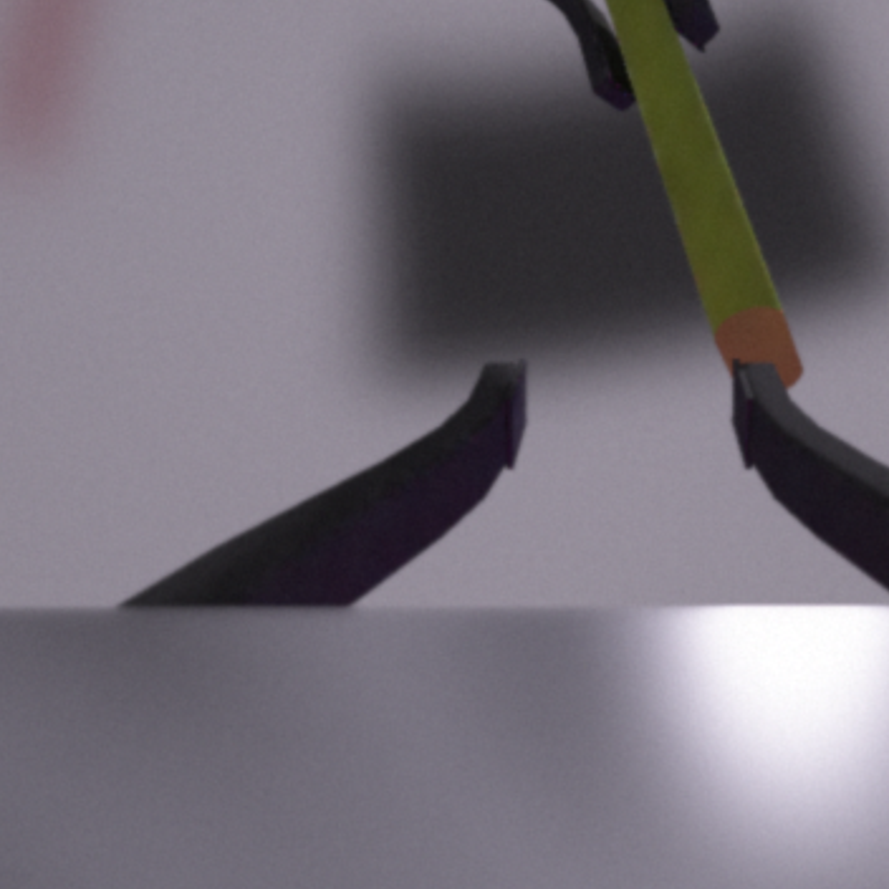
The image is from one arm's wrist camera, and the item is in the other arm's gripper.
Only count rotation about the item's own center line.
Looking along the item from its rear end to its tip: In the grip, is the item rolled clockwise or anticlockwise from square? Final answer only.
anticlockwise
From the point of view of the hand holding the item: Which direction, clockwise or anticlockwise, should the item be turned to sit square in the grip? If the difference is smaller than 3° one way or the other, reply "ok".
clockwise
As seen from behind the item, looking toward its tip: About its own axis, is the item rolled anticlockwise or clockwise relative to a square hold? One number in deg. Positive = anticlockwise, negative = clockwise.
24
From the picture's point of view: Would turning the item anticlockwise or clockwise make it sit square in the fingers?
anticlockwise
